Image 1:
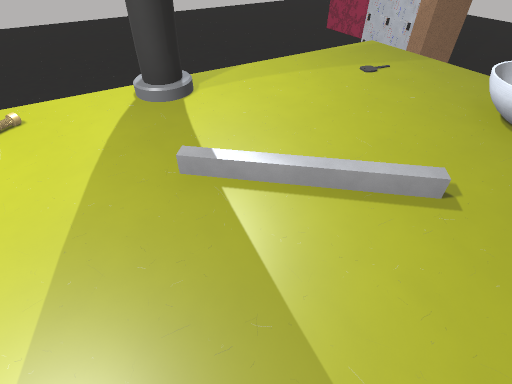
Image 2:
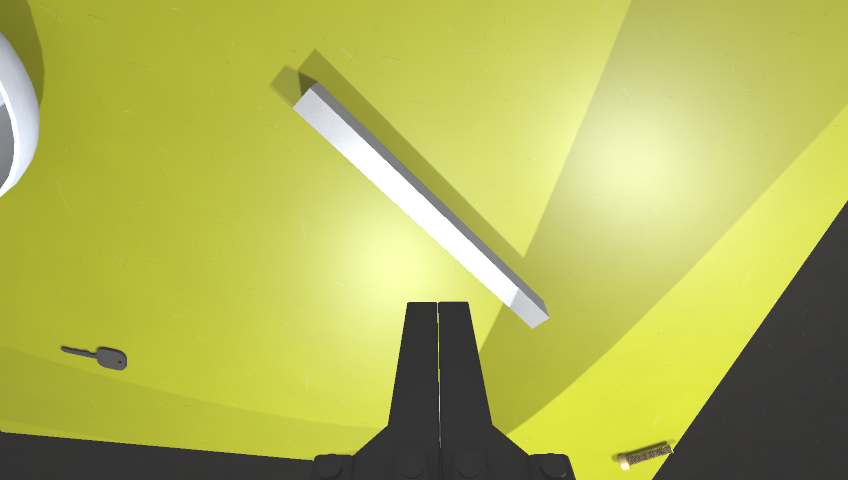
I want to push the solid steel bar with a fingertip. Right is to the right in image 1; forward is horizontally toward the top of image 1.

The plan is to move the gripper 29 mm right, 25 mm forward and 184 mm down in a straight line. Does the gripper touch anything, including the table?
Yes.
